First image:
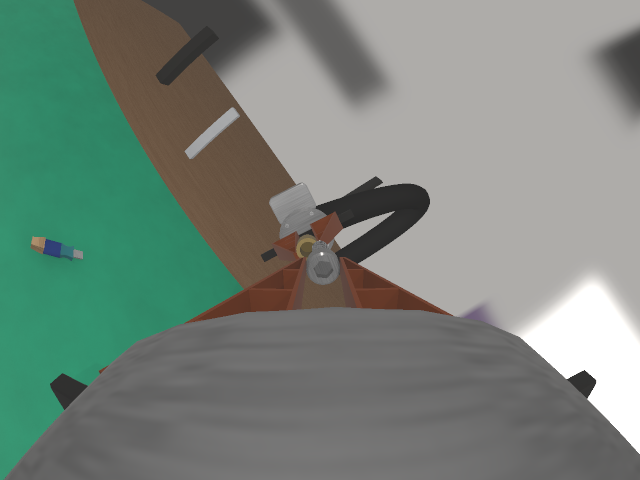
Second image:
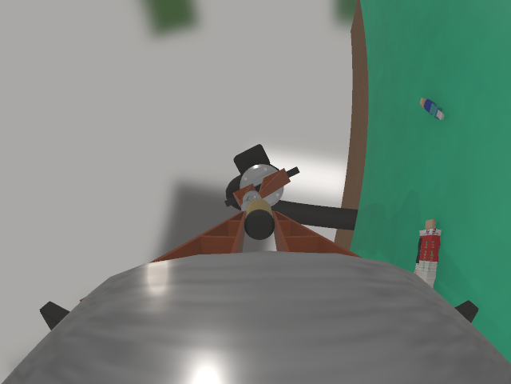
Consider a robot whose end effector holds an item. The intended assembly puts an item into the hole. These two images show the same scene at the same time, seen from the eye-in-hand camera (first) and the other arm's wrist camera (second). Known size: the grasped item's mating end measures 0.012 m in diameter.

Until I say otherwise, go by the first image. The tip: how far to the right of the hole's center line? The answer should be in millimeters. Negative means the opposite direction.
+8

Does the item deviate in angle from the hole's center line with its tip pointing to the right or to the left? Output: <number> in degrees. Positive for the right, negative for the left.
+1

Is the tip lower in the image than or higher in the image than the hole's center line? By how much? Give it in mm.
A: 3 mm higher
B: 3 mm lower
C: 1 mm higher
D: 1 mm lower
A

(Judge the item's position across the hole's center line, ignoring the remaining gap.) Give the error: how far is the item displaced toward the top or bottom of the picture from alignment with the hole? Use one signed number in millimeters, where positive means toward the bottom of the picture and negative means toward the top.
-3 mm

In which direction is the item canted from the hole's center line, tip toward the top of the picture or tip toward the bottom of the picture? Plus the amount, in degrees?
Up, 5°
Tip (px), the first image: (319, 248)
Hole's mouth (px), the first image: (308, 249)
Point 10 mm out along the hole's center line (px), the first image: (308, 251)
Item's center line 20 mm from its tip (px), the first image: (321, 255)
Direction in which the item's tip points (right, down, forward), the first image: [-0.04, -0.21, 0.98]
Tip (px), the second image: (248, 208)
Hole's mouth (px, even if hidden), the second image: (259, 210)
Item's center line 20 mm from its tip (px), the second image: (250, 204)
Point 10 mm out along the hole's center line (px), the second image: (259, 207)
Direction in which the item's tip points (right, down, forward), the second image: [-0.07, 0.11, -0.99]

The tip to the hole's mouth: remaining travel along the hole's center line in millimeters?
Can't tell exactly from this far: about 0 to 15 mm. A closer look would settle it.
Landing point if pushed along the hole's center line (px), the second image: (247, 212)
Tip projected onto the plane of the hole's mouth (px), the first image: (319, 246)

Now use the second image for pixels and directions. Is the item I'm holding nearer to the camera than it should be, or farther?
It's farther than it should be.

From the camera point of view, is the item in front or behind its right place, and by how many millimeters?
Behind, 2 mm
